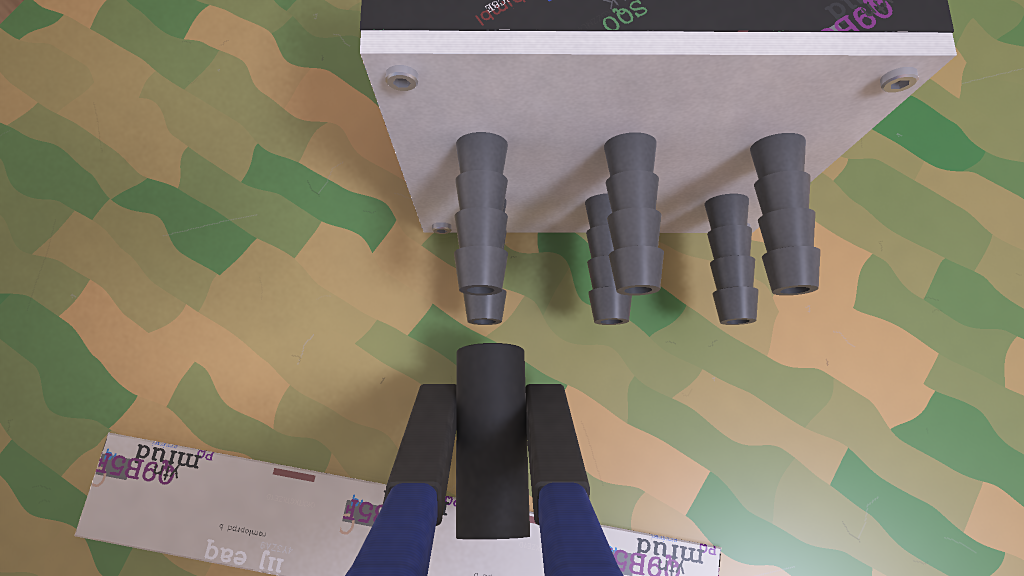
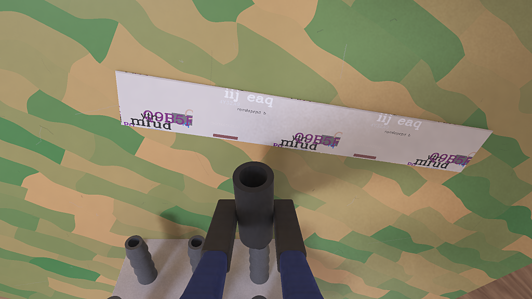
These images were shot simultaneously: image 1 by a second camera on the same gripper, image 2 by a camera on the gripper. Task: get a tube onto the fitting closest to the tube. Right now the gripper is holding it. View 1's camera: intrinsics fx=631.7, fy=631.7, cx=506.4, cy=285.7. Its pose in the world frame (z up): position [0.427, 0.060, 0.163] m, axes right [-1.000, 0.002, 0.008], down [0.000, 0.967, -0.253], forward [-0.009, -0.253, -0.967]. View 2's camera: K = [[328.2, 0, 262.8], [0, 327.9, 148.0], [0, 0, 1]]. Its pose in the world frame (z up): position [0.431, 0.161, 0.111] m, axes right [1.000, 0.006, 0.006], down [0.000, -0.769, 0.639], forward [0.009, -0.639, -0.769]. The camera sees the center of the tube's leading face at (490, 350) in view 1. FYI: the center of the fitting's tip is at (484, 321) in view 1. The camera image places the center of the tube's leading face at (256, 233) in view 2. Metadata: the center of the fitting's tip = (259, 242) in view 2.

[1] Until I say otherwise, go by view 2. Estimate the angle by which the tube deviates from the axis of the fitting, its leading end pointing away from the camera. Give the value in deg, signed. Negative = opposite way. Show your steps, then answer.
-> If it were straight, the tube would be seen about 36° from end-on
It's seen about 32° from end-on
Its tail end leans 36 - 32 = 4° nearer to the camera, so its leading end points further from the camera
Final answer: 4

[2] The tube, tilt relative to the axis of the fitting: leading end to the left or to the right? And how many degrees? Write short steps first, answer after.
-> Leading end at (256, 233)
30 mm back along its center line: (254, 191)
If it were straight, that would be at (255, 187)
The difference has a component of 1.6 px to the left
At about 2.59 px/mm, that's 1.6 / 2.59 = 0.6 mm
Its tail end leans asin(0.6 / 30) = 1° that way, so its leading end points to the right
Final answer: Right, 1 deg
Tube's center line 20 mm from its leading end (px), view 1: (491, 442)
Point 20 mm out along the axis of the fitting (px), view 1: (484, 411)
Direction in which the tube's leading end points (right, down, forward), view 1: [-0.02, -0.95, 0.32]
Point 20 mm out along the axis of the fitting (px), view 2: (259, 214)
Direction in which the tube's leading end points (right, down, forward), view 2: [0.01, 0.72, 0.69]
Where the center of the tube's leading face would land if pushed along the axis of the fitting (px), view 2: (256, 242)
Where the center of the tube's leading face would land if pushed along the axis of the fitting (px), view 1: (490, 321)

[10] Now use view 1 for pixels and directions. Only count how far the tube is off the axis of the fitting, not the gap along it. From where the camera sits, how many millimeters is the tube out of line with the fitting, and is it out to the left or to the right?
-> 1.4 mm, to the right

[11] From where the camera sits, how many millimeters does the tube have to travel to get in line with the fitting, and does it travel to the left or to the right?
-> 1.4 mm, to the left
